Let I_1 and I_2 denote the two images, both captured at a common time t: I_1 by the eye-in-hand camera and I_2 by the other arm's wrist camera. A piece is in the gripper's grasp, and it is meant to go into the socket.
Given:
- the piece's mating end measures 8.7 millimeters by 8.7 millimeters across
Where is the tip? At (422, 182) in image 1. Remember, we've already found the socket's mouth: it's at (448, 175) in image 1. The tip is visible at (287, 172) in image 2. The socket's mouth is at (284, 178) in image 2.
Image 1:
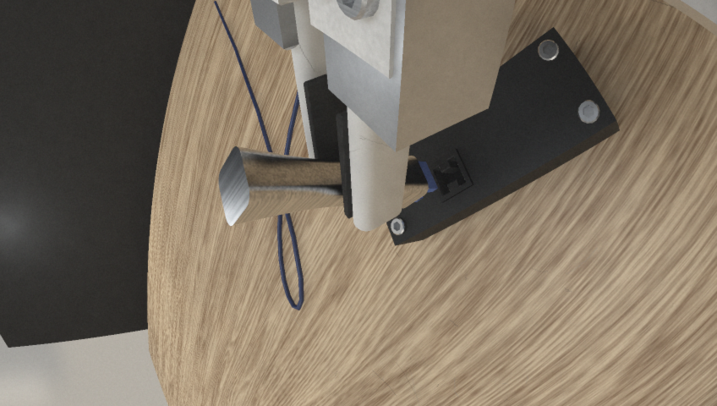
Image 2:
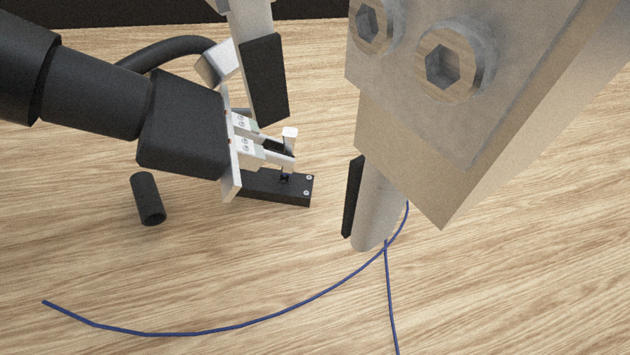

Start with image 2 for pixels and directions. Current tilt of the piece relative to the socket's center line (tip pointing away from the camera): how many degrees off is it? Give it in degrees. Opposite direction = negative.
0
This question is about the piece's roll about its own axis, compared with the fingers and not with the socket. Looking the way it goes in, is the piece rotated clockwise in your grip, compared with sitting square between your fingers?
Yes
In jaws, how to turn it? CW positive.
-22°
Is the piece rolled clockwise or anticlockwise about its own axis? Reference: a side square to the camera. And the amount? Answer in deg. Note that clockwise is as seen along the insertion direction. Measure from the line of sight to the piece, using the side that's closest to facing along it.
Hard to tell from this view: somewhere between 33° clockwise and 3° anticlockwise. I'd look again from closer, or from another side.
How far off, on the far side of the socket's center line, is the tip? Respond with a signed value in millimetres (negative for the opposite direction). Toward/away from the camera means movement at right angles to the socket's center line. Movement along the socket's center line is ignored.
0
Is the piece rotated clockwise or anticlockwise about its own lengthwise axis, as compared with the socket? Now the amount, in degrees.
Anticlockwise, 1°
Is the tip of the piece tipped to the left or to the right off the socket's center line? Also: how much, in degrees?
Left, 1°
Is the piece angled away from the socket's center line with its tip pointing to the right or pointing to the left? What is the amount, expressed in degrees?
Left, 1°
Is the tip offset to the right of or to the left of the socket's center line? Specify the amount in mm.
Right, 4 mm
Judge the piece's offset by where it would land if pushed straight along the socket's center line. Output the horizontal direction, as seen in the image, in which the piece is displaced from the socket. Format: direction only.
right
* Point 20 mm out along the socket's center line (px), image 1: (409, 174)
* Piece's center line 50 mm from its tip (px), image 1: (267, 185)
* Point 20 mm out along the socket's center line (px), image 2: (284, 166)
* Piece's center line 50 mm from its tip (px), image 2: (289, 138)
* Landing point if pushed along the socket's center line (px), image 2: (287, 178)
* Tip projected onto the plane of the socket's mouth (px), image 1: (439, 182)
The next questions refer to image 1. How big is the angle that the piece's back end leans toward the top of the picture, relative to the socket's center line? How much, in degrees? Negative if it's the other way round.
-1
